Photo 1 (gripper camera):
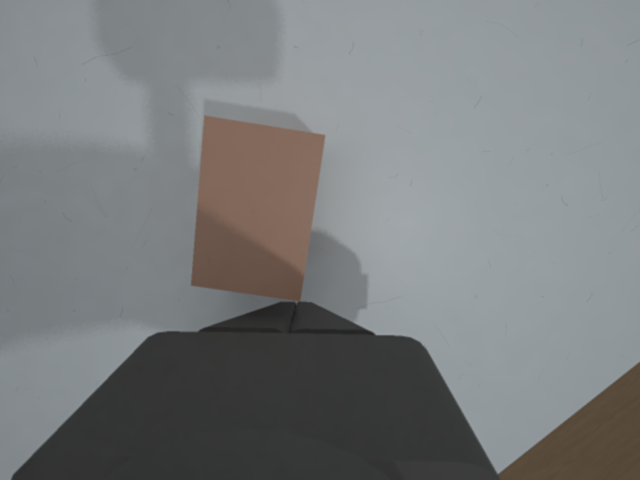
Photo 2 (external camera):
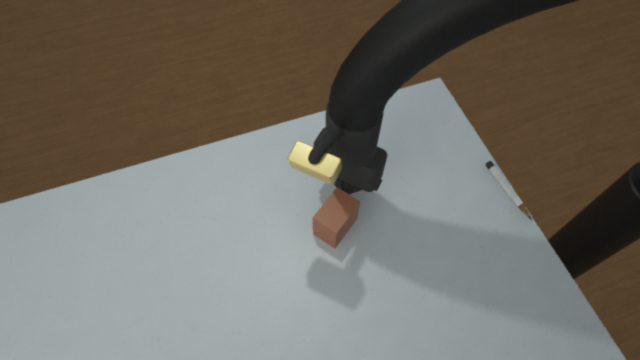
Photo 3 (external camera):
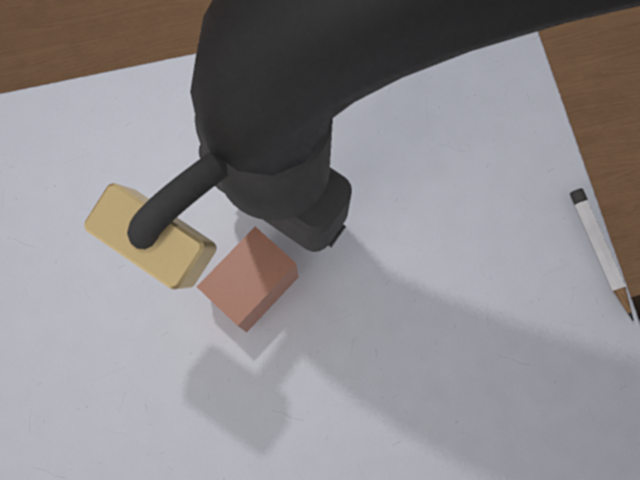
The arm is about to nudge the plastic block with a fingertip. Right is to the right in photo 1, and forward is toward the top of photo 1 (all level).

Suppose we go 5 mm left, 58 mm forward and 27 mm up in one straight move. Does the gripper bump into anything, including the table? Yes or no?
Yes
